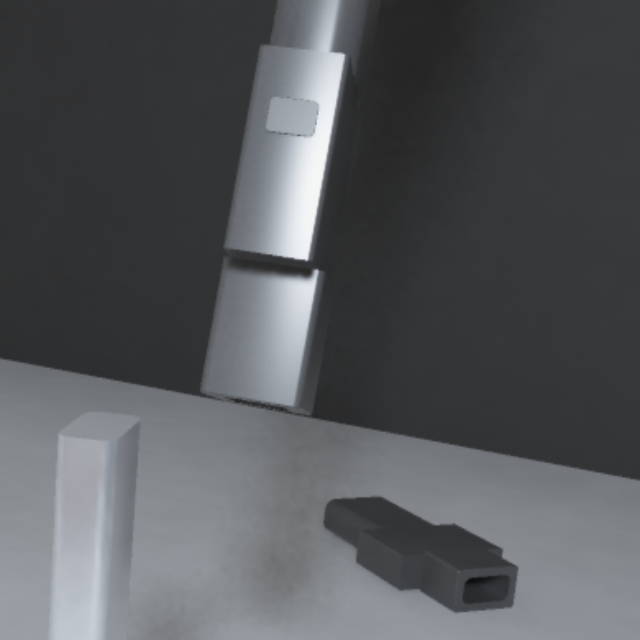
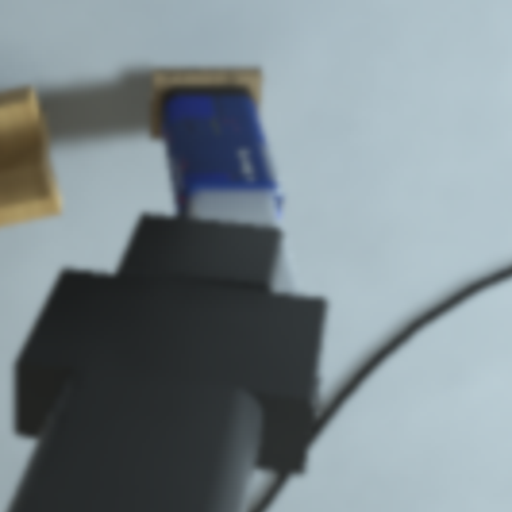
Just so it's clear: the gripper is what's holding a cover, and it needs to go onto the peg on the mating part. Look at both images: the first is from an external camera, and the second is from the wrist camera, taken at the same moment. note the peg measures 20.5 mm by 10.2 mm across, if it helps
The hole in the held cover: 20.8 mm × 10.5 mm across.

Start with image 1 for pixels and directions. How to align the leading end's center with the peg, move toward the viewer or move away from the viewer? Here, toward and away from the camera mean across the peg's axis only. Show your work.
Image 1: leading end at (258, 404), peg at (100, 425)
Image 2: leading end at (208, 260), peg at (263, 355)
Let g be the gap along the axis, d the offset away from image 1's camera, and s the offset to the right in image 1
s ≈ 26.8 mm
In image 1 it looks 5.3 mm out along the axis: 0.97 g + 0.23 d - 0.01 s = 5.3
In image 2 it looks -6.0 mm across the axis (right is positive): -1.0 d + 0.09 s = -6.0
Solving: g = 3.7 mm, d = 8.4 mm
Final answer: toward
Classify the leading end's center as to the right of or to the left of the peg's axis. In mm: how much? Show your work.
Leading end at (258, 404), peg at (100, 425)
Gap along the axis ≈ 3.8 mm
Pushed straight on, it lands at (256, 425)
Its miss has a component of 155.3 px to the right
Scale that way ≈ 5.79 px/mm
Offset = 155.3 / 5.79 = 26.8 mm
Final answer: 26.8 mm right
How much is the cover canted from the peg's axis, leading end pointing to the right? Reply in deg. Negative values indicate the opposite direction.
-6
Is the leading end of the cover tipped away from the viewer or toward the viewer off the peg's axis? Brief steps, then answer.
If it were straight, the cover would be seen about 78° from end-on
It's seen about 92° from end-on
Its tail end leans 92 - 78 = 14° away from the viewer, so its leading end points toward the viewer
Final answer: toward
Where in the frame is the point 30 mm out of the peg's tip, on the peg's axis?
(110, 248)
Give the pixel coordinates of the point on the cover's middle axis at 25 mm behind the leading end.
(283, 263)
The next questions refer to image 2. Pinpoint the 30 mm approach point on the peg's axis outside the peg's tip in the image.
(285, 448)
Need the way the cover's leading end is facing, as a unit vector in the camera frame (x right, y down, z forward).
[0.22, -0.54, 0.81]
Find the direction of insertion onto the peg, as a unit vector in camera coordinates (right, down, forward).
[-0.03, -0.61, 0.79]
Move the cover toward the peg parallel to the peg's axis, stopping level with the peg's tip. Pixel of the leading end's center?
(206, 249)
